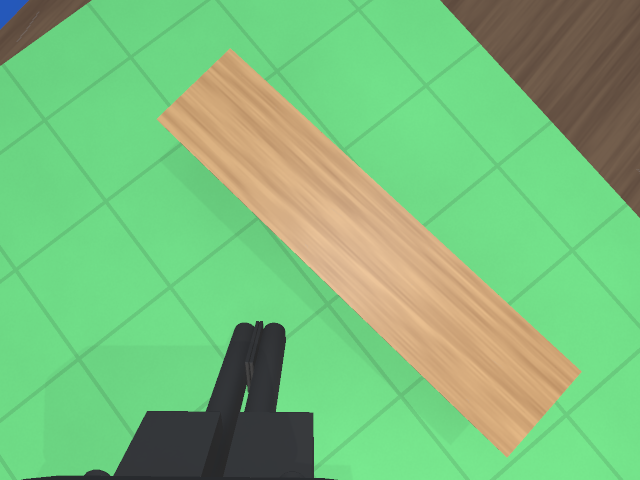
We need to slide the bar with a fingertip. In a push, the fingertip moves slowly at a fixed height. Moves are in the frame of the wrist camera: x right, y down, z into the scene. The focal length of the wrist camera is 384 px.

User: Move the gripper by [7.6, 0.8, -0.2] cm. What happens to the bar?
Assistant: It slides, and turns counterclockwise by about 15° (seen from above).

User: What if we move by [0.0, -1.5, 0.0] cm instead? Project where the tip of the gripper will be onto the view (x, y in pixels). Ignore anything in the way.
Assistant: [260, 293]
